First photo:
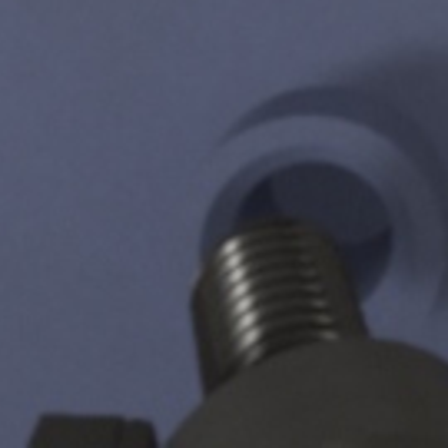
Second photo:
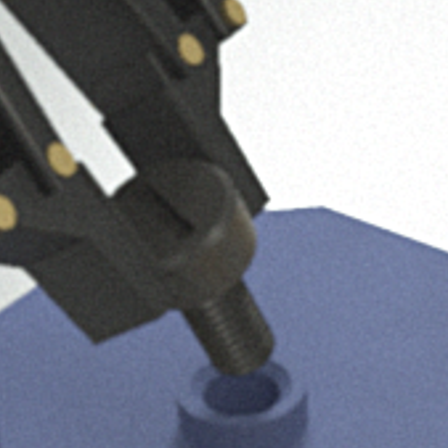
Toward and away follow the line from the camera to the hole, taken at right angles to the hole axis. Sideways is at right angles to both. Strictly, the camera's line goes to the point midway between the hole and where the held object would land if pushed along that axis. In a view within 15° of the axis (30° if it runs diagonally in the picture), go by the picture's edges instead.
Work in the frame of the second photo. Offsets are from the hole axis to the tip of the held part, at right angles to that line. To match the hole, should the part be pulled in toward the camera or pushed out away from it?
Pulled in

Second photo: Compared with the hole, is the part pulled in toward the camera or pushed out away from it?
Pushed out

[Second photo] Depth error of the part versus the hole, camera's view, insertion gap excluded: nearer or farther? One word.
farther

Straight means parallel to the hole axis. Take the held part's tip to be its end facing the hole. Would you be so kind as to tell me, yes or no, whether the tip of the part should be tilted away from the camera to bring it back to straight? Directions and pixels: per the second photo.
No

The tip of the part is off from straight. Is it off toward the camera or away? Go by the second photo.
away

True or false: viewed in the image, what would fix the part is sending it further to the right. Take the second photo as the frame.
False

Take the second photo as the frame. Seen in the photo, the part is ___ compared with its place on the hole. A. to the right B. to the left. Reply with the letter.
A

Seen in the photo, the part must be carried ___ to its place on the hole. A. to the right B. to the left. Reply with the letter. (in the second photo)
B

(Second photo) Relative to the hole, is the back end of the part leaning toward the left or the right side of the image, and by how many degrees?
Toward the left side, 17 degrees

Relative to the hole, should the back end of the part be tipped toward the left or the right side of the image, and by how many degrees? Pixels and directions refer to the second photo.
Toward the right side, 17 degrees

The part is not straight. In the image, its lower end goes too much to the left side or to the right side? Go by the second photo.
right
